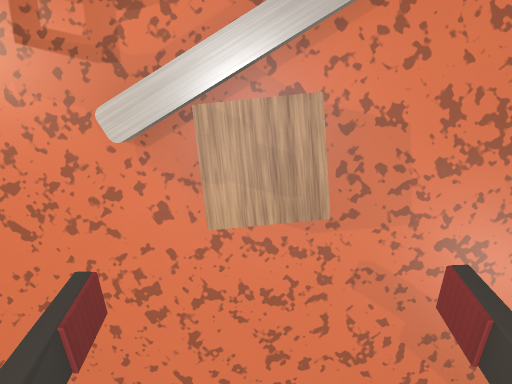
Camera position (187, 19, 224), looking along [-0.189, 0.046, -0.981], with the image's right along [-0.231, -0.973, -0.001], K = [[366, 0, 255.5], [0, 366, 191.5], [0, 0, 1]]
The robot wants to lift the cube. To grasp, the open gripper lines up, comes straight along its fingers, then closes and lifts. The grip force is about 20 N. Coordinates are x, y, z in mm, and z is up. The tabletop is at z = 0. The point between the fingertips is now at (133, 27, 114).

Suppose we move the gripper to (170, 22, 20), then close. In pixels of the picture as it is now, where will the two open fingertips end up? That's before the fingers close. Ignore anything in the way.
(159, 151) and (355, 147)

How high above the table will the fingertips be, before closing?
20 mm

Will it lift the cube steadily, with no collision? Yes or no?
Yes

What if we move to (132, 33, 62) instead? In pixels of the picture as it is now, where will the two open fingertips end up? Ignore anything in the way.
(137, 245) and (372, 241)

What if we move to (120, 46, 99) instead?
(80, 315) and (372, 310)

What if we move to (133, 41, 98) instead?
(85, 280) and (381, 274)

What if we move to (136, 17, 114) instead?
(129, 277) and (470, 270)
